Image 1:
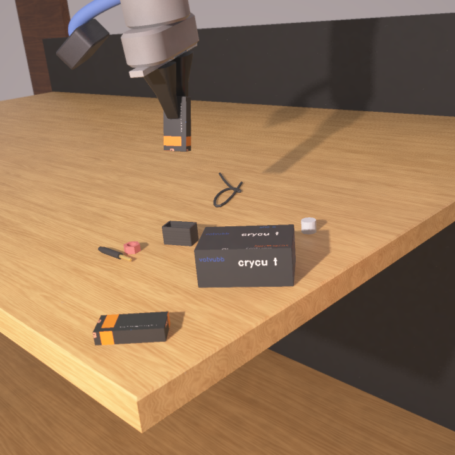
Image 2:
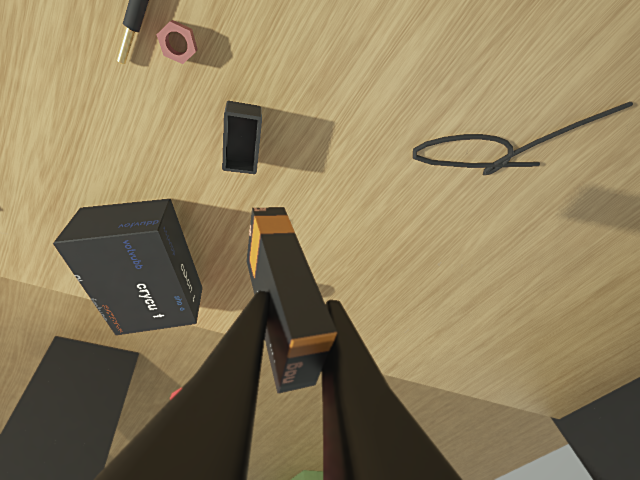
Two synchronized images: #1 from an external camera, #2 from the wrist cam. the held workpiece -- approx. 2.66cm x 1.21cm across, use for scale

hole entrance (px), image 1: (179, 224)
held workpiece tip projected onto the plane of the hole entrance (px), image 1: (185, 221)

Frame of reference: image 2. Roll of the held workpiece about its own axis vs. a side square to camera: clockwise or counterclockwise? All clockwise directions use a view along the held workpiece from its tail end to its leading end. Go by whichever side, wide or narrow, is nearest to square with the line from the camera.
clockwise
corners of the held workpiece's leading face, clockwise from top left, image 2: (251, 206), (284, 206), (275, 258), (246, 260)
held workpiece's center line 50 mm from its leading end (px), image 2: (298, 344)
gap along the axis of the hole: 80.7 mm
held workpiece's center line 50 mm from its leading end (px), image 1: (177, 103)

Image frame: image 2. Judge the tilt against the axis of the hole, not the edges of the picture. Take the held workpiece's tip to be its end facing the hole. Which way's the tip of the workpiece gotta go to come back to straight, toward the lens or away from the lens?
Away

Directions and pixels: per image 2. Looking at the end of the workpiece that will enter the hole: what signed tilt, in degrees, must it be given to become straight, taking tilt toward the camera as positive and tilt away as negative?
-3°

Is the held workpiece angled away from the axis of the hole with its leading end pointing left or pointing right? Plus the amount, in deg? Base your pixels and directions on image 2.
left, 10 deg

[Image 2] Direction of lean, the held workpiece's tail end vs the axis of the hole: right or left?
right
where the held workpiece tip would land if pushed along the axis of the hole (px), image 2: (260, 152)

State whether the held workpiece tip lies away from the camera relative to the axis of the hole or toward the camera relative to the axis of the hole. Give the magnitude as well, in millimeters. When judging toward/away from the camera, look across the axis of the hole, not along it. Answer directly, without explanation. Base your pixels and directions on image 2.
away, 3.5 mm

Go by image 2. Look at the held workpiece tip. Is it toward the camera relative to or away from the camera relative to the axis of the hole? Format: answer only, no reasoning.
away
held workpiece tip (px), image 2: (264, 234)
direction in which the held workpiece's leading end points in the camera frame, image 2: [-0.32, -0.64, 0.70]
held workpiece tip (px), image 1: (177, 150)

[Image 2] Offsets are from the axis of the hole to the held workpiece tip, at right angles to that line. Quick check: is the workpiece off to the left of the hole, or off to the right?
It's off to the right.

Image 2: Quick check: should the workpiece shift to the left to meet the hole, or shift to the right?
It should shift to the left.
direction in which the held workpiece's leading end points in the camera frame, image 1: [-0.01, 0.98, 0.21]
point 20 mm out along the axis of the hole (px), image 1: (177, 207)
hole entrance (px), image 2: (241, 145)
